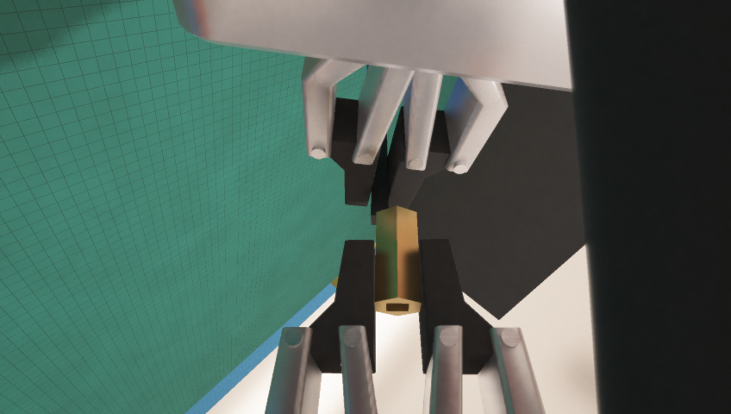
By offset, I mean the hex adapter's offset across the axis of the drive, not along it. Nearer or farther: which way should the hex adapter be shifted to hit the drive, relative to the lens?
Farther
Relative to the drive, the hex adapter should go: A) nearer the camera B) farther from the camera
B
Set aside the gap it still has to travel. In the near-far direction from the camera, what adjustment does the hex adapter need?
Move it farther from the camera.
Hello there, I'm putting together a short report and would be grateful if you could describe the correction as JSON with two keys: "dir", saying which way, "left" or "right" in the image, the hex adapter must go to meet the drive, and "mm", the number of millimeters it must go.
{"dir": "left", "mm": 6}
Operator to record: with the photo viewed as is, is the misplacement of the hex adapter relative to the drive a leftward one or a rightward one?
Rightward
